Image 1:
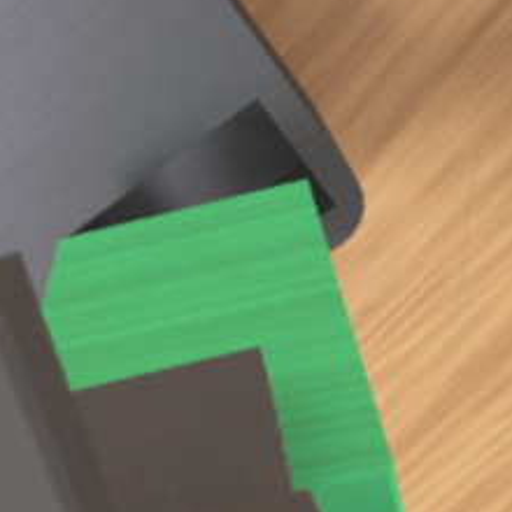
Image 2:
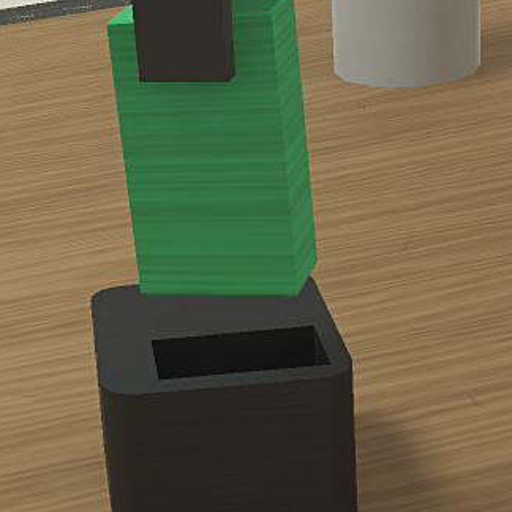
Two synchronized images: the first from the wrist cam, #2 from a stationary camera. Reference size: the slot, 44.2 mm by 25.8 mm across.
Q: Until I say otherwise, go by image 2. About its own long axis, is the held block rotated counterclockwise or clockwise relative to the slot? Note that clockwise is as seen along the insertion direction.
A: clockwise

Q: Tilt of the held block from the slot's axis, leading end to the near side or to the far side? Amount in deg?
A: 0.4° to the near side

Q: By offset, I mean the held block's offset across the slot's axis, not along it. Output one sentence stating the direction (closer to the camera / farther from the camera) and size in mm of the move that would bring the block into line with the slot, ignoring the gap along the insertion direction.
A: Move it 1 mm closer to the camera.

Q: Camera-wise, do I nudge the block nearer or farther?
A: nearer

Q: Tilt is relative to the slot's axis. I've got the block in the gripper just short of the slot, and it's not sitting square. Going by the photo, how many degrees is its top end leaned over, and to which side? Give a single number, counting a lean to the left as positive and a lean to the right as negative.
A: 2.5°
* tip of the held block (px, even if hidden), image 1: (197, 269)
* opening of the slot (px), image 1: (198, 222)
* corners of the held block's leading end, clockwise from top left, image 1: (65, 240), (302, 182), (328, 297), (102, 347)
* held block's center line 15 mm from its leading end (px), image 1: (199, 313)
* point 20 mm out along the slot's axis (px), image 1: (205, 269)
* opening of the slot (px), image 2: (238, 352)
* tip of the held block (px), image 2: (229, 279)
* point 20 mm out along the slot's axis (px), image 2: (233, 281)
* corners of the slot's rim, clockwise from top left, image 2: (150, 340), (313, 325), (331, 364), (158, 380)
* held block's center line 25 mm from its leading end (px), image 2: (219, 188)
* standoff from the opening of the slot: 20 mm
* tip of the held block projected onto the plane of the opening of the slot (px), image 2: (234, 350)
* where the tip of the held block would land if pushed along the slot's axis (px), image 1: (191, 221)
